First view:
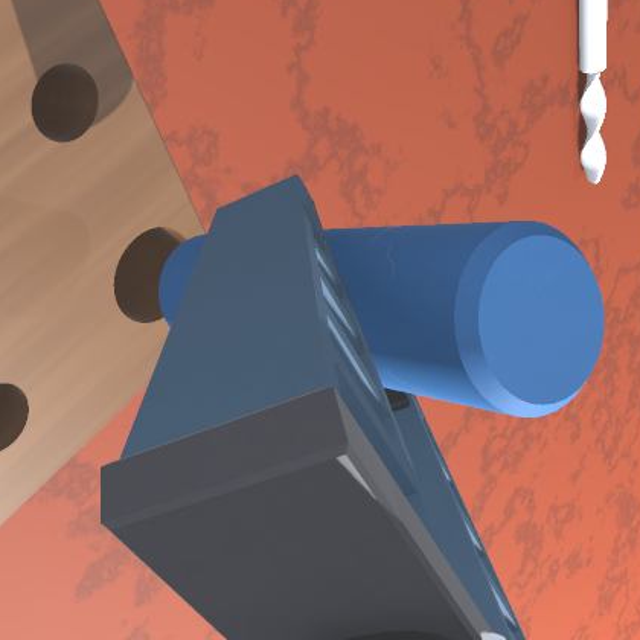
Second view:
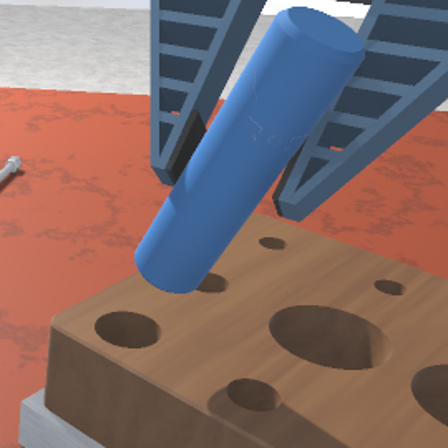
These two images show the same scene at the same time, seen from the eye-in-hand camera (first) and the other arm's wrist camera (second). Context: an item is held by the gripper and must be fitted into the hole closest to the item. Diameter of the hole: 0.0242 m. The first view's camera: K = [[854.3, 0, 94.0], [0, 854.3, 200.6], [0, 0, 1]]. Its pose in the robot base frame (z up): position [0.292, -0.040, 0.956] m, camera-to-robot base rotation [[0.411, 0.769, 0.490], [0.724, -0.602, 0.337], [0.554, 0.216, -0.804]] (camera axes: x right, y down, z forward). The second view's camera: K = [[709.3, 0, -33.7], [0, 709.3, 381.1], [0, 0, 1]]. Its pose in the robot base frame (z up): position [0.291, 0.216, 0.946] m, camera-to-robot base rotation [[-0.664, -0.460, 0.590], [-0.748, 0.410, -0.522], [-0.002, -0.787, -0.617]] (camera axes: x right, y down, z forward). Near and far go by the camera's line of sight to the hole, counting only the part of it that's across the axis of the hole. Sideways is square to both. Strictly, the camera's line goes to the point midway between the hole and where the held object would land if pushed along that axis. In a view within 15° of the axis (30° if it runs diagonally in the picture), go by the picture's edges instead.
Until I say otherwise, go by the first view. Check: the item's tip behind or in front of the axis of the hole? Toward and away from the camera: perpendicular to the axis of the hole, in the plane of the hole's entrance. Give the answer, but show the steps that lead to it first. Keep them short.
The first view: tip at (205, 290), hole at (154, 275)
The second view: tip at (164, 271), hole at (128, 329)
Let g be the gap along the axis, d the offset away from the first view's camera, and s the offset downward in the first view
s ≈ -1.8 mm
In the first view it looks 11.1 mm out along the axis: 0.67 g + 0.74 d = 11.1
In the second view it looks 8.8 mm across the axis (right is positive): -1.0 d + 0.05 s = 8.8
Solving: g = 26.4 mm, d = -8.9 mm
=> In front
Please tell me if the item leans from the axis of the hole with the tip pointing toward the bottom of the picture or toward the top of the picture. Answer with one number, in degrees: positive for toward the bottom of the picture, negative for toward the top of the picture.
9
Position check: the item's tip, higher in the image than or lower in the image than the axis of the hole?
Higher
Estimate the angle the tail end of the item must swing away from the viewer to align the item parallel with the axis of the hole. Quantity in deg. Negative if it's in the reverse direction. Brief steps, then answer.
If it were straight, the item would be seen about 46° from end-on
It's seen about 28° from end-on
Its tail end leans 46 - 28 = 18° toward the viewer, so its tip points away from the viewer
=> 18
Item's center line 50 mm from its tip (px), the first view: (358, 303)
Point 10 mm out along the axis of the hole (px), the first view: (181, 287)
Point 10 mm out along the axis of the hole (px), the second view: (131, 305)
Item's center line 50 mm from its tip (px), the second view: (247, 145)
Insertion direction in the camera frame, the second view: [0.00, 0.79, 0.62]
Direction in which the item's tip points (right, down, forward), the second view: [-0.25, 0.58, 0.77]
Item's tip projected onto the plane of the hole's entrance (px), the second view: (152, 336)
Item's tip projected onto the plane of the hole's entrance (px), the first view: (132, 256)
